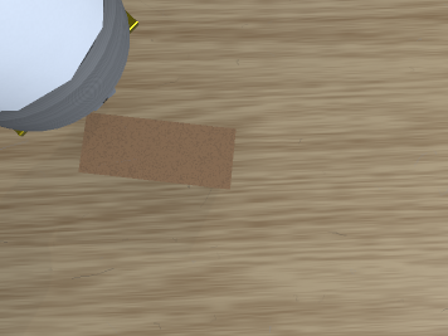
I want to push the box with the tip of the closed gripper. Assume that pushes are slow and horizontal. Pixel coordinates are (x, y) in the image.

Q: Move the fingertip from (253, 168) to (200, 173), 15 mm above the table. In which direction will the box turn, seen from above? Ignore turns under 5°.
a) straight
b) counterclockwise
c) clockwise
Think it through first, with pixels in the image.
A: In the image, it goes mostly left.
The center of mass is at (160, 152).
The push's line passes below the center of mass.
Pushing left, below the center of mass, turns it clockwise.
Answer: c
